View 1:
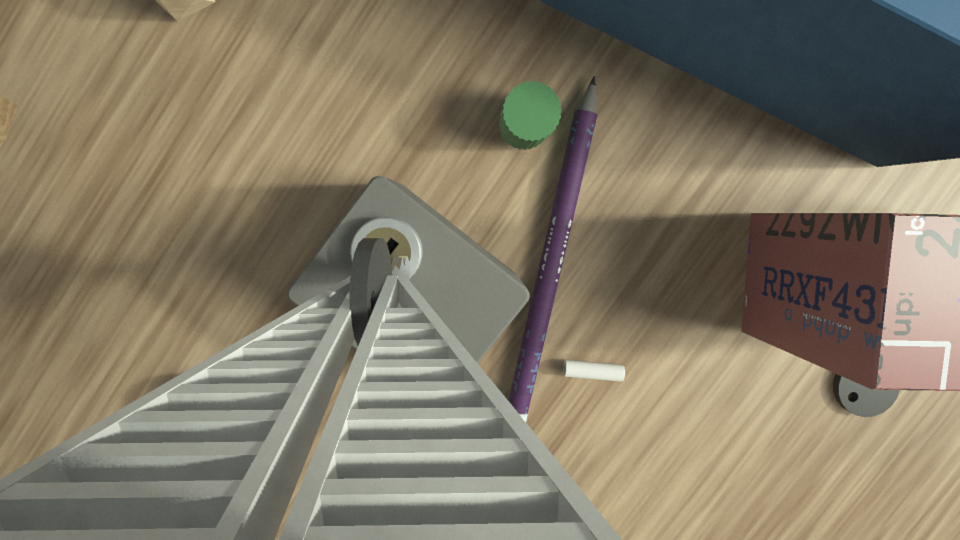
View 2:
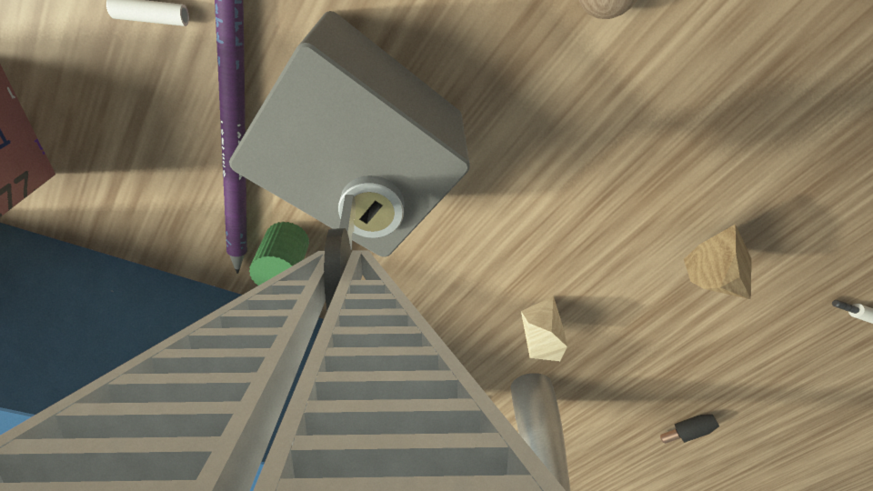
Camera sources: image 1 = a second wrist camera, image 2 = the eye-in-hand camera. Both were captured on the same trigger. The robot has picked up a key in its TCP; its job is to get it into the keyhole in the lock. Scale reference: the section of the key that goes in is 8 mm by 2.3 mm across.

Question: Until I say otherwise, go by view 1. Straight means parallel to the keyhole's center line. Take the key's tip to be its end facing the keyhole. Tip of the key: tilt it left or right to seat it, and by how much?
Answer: Left by 3°

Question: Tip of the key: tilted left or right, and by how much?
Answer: Right by 3°

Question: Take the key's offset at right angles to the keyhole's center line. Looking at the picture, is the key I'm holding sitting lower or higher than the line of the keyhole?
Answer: lower

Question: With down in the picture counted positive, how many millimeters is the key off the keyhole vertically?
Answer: 3.8 mm

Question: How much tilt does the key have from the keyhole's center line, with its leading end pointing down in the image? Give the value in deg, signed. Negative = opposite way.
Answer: -3

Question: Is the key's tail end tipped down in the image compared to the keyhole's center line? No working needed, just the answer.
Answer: Yes

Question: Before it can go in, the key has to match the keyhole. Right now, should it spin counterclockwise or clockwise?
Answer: clockwise

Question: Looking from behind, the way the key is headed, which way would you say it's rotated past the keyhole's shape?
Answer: Counterclockwise.
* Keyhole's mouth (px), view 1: (385, 252)
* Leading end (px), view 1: (405, 266)
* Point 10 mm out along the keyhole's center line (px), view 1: (379, 255)
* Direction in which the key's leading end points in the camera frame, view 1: [0.04, -0.16, 0.99]
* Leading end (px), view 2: (351, 202)
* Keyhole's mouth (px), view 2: (370, 212)
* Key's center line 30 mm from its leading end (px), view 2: (342, 262)
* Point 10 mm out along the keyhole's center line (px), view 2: (367, 231)
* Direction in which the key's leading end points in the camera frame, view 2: [-0.08, -0.56, 0.83]
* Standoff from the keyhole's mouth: 0.3 mm
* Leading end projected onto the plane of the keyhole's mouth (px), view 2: (351, 201)
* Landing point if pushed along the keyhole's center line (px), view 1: (405, 266)

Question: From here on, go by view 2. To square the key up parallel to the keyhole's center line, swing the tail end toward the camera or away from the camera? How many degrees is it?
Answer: Away, 4°
